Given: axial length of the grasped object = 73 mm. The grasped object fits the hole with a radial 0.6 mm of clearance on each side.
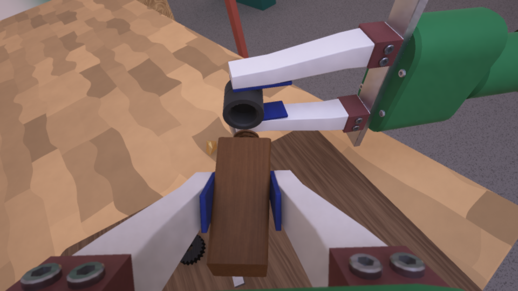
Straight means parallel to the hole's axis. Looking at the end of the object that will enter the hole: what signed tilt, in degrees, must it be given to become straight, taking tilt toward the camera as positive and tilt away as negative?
-3°

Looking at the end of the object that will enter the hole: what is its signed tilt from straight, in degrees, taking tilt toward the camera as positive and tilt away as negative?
3°

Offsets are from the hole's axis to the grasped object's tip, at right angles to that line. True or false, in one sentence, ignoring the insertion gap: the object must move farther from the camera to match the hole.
False, it must not move farther from the camera.

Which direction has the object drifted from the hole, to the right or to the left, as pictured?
It has drifted to the right.

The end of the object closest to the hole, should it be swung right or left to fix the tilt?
It should be swung left.

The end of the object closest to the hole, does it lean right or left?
It leans right.
